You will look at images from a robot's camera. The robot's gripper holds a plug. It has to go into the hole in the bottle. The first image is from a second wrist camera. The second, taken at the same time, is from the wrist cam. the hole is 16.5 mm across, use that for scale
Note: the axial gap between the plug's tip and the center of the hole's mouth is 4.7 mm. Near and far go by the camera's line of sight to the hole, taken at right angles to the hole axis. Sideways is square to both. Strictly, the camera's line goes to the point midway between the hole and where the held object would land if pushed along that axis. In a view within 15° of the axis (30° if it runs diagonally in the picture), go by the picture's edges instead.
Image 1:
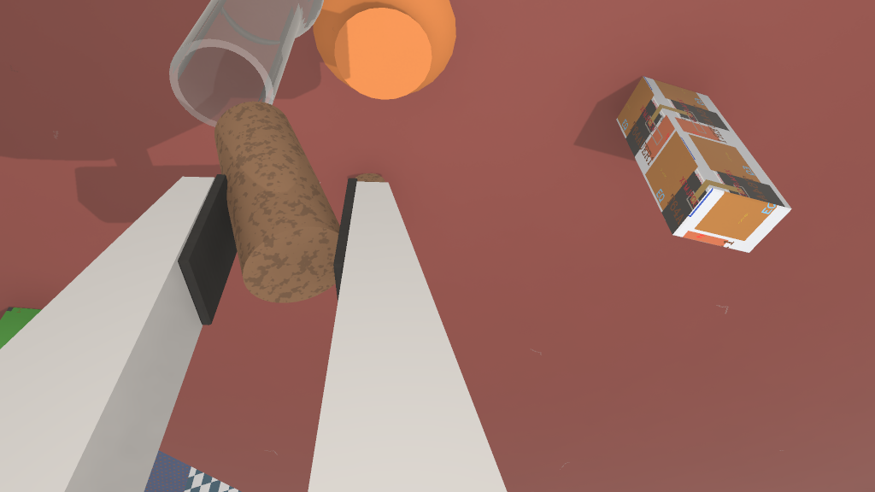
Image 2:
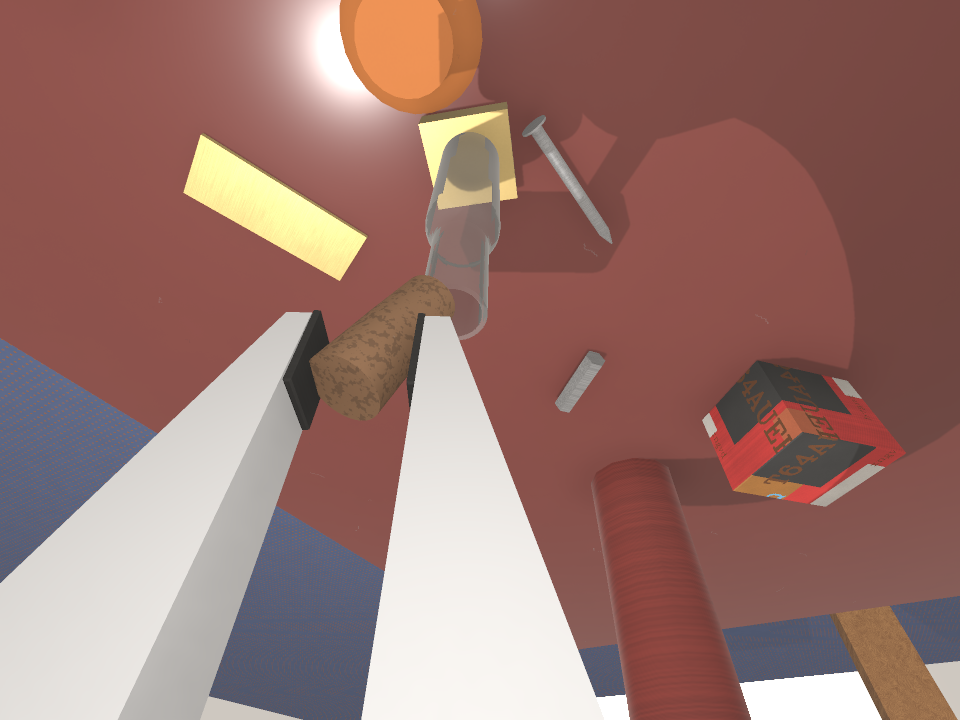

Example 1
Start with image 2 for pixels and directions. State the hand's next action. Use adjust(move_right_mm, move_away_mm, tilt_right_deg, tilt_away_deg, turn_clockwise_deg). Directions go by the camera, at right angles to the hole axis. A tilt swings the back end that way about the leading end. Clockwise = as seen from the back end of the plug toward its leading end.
adjust(6.6, 6.5, 22, 0, 0)
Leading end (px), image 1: [253, 133]
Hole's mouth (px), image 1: [222, 87]
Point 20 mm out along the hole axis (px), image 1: [193, 146]
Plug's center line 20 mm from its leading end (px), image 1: [275, 198]
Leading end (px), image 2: [429, 300]
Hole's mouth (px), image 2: [452, 313]
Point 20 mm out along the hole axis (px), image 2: [446, 362]
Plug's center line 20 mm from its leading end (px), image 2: [388, 342]
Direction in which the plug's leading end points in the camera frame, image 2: [0.38, -0.58, 0.73]
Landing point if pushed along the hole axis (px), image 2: [431, 290]
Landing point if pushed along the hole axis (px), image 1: [258, 120]

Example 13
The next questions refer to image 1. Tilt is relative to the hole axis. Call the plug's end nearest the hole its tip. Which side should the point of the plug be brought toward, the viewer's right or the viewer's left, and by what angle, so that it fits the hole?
The viewer's right, 20°

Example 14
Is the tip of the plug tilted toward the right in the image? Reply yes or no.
no
